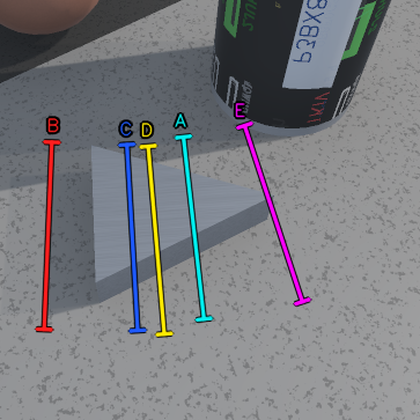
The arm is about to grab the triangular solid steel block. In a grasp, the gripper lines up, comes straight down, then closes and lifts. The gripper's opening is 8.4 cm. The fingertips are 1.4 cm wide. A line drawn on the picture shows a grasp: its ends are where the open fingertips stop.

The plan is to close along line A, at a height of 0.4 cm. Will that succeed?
Yes
